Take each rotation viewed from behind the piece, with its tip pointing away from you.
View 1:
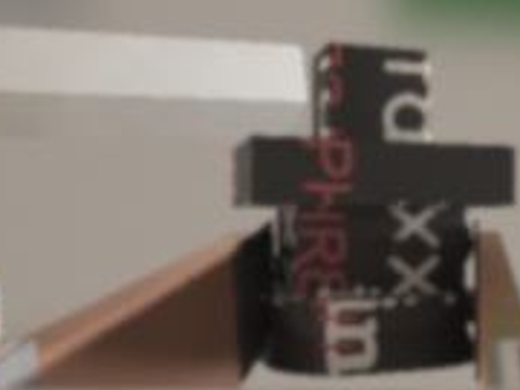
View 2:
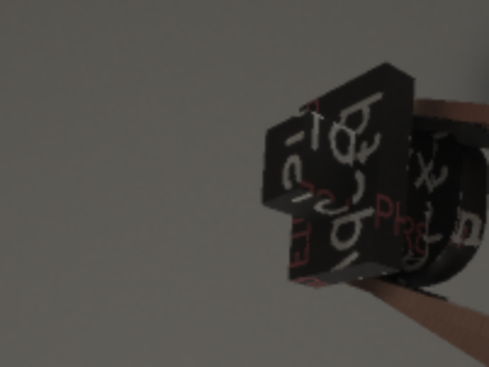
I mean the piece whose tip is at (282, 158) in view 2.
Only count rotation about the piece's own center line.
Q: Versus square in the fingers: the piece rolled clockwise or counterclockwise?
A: Clockwise

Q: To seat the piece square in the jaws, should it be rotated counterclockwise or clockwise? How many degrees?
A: 23° counterclockwise
